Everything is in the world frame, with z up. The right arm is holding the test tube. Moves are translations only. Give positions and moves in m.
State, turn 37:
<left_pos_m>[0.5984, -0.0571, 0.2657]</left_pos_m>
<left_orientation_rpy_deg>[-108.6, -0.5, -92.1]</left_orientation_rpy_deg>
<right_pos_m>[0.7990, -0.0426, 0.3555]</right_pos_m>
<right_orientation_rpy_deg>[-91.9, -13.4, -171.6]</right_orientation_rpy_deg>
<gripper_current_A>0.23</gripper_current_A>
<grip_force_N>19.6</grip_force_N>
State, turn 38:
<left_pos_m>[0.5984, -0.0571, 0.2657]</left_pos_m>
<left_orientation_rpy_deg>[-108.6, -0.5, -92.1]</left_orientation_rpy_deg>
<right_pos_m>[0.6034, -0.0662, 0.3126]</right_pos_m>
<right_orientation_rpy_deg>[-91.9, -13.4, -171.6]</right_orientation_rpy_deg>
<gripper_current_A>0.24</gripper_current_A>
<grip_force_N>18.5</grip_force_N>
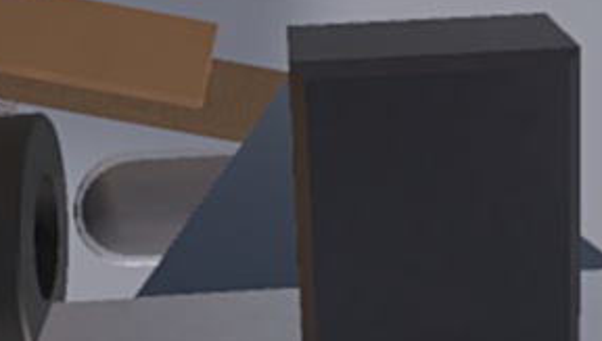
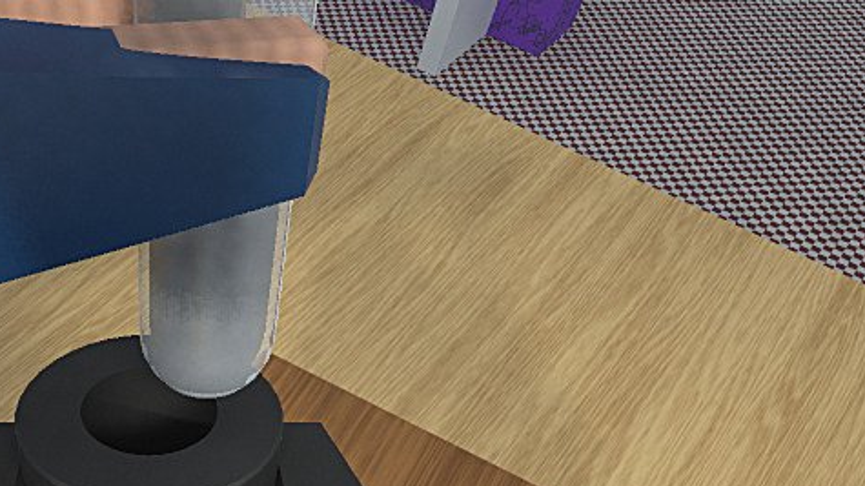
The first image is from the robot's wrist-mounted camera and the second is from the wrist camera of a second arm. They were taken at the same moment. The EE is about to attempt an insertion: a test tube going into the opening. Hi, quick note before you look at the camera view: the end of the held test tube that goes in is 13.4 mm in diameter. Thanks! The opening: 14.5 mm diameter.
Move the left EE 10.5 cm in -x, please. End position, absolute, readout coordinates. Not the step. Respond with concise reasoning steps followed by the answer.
Now at [0.5984, -0.0571, 0.2657]
Move by [-0.1050, 0.0000, 0.0000]
x: 0.5984 - 0.1050 = 0.4934
y: -0.0571 + 0.0000 = -0.0571
z: 0.2657 + 0.0000 = 0.2657
=> [0.4934, -0.0571, 0.2657]
